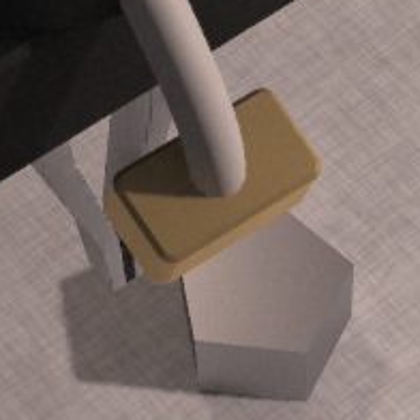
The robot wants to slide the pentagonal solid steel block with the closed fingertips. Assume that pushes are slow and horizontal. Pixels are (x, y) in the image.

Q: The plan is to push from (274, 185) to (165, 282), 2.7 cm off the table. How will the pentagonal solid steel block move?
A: It slides, and turns counterclockwise by about 15° (seen from above).
